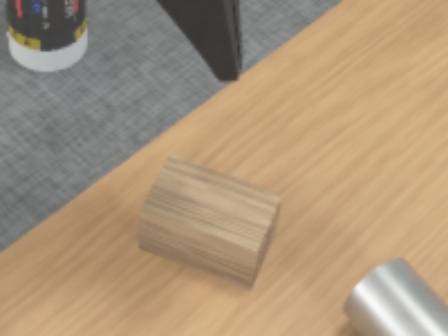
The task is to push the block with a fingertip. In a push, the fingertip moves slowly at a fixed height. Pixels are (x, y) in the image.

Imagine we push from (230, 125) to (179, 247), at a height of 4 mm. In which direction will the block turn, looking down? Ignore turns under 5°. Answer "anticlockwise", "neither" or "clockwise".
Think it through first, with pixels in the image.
In the image, it goes mostly down.
The center of mass is at (209, 221). Projected to the push's height, it's at (208, 236).
The push's line passes left of the center of mass.
Pushing down, left of the center of mass, turns it counterclockwise.
Answer: anticlockwise
